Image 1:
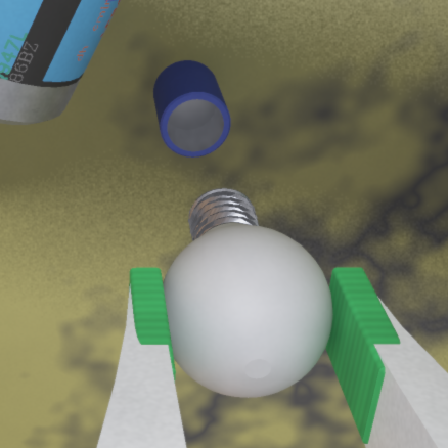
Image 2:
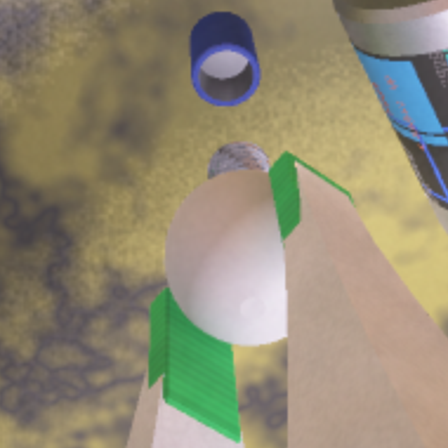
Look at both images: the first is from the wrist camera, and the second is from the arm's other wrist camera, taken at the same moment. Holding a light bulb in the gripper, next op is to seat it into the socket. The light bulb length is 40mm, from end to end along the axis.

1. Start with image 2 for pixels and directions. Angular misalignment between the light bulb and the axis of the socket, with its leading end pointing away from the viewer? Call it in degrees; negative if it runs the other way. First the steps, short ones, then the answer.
Leading end at (239, 168)
30 mm back along its center line: (248, 265)
If it were straight, that would be at (253, 271)
The difference has a component of 6.2 px toward the viewer
At about 5.48 px/mm, that's 6.2 / 5.48 = 1.1 mm
Its rear end leans asin(1.1 / 30) = 2° that way, so its leading end points away from the viewer
Answer: 2
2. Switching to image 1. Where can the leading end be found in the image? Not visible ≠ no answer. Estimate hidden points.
(221, 214)
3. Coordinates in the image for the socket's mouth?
(195, 126)
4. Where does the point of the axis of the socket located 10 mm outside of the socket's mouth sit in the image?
(201, 145)
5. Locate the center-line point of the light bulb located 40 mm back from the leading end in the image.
(257, 368)
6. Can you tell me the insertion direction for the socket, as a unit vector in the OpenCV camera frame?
[-0.01, -0.52, 0.86]
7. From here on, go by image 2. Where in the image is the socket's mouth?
(226, 76)
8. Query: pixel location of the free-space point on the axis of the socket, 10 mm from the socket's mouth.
(228, 96)
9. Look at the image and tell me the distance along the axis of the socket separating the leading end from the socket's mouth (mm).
39.4 mm
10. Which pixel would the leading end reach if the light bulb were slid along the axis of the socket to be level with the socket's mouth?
(226, 76)
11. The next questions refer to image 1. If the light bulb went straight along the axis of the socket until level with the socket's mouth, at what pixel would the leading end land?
(195, 125)
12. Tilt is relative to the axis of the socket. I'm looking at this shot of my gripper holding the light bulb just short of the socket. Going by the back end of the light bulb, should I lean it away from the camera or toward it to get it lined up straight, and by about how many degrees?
Toward the camera, 2°
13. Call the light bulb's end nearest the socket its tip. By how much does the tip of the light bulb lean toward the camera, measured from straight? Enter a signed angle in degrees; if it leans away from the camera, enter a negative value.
2°
